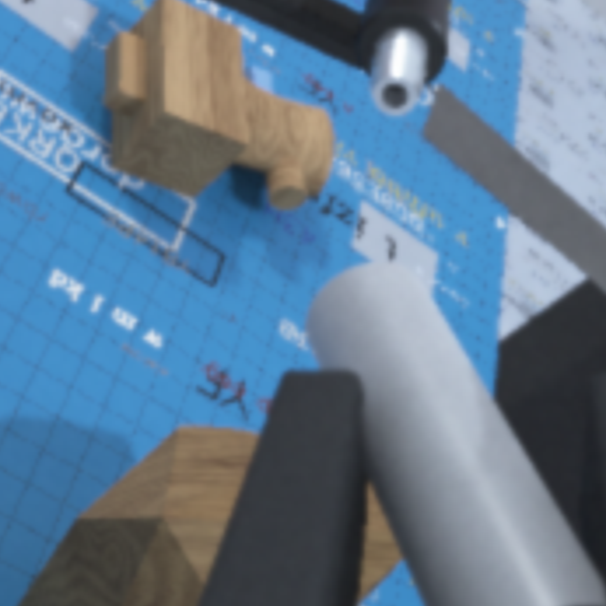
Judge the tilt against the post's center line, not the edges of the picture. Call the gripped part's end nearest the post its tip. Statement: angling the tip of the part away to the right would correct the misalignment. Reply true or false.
true
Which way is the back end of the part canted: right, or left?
It's canted right.
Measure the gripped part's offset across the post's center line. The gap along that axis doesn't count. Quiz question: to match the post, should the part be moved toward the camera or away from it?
Toward it
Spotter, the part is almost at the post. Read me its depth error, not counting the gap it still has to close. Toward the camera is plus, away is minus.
-1.9 mm
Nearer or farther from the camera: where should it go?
nearer
